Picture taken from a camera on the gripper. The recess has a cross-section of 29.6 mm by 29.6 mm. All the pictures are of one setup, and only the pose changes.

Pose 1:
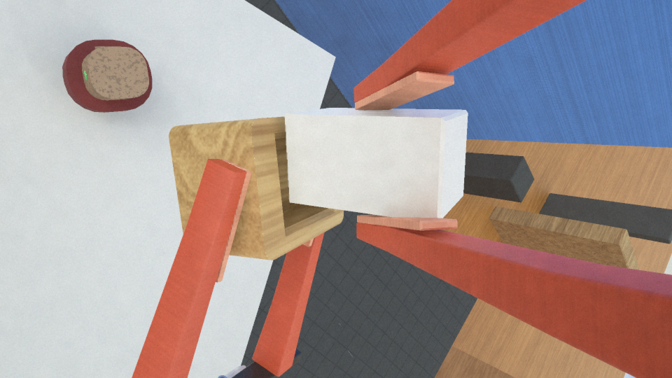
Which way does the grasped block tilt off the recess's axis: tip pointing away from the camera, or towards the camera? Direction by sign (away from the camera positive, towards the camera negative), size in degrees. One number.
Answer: -1
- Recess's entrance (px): (308,177)

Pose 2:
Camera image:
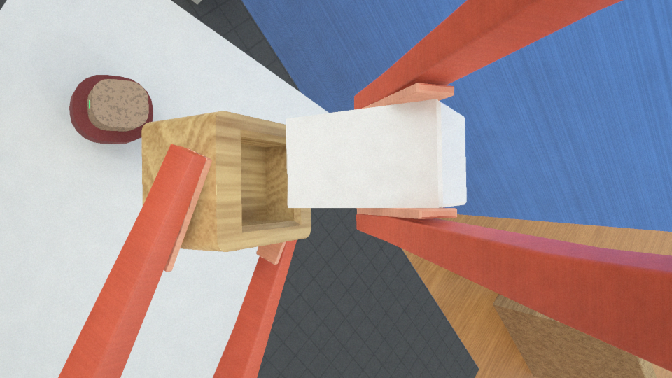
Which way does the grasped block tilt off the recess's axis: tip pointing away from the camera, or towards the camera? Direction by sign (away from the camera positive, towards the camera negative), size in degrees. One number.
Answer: 0
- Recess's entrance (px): (273,181)

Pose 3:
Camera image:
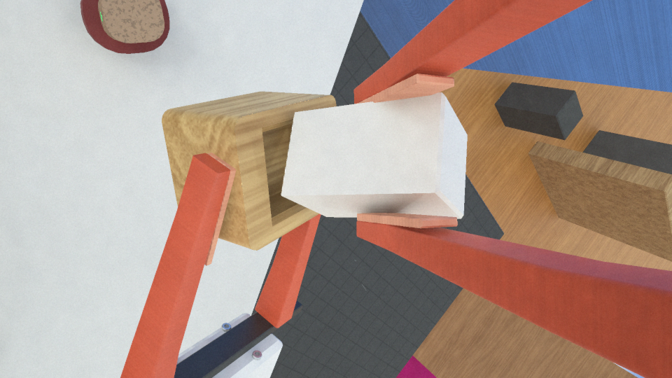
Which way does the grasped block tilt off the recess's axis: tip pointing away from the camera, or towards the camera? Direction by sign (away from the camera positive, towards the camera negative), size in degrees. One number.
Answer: -3
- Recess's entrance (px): (300,165)

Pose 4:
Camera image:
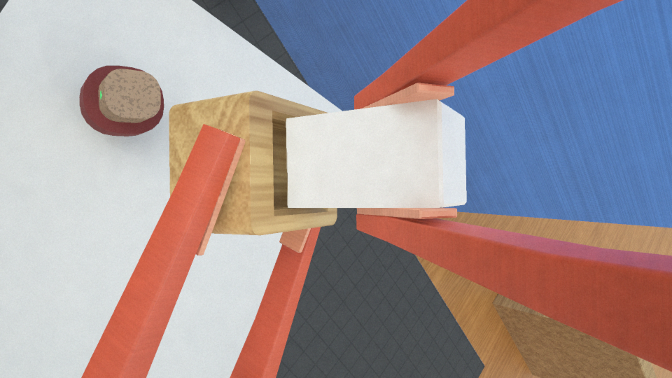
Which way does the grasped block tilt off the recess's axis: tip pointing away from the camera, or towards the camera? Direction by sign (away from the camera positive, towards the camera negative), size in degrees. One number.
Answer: 0
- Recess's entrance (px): (302,165)

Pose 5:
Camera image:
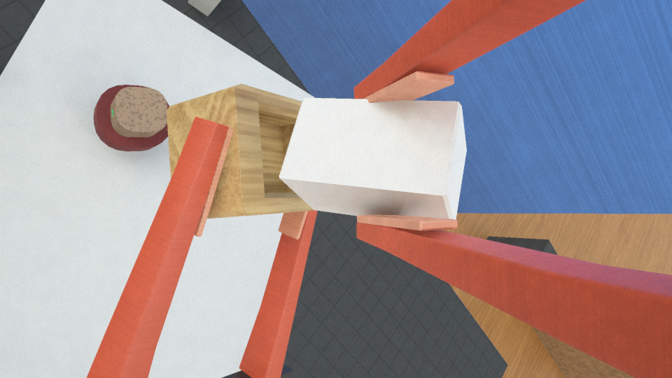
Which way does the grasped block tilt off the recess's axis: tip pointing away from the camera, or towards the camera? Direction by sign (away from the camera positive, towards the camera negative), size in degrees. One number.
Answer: -7
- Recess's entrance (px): (291,153)

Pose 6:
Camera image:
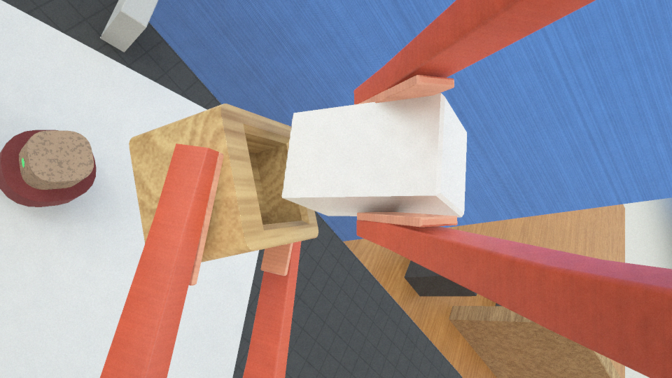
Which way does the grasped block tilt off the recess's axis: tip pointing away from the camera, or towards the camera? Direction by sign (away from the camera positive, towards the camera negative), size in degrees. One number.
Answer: 11
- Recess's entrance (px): (279,178)

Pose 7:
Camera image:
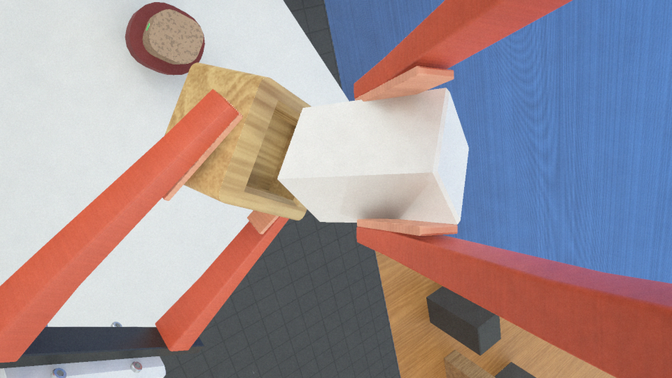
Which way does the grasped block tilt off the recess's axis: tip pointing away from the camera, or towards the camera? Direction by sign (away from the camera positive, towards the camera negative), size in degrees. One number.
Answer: 0
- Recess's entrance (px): (288,158)

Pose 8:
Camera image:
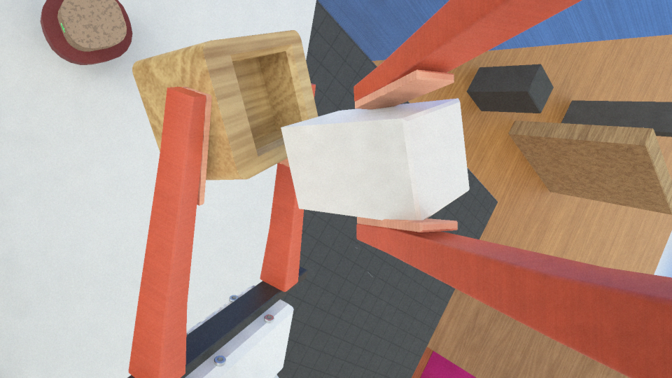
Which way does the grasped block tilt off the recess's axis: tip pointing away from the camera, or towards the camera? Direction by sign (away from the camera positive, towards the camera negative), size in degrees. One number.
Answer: 13
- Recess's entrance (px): (275,97)
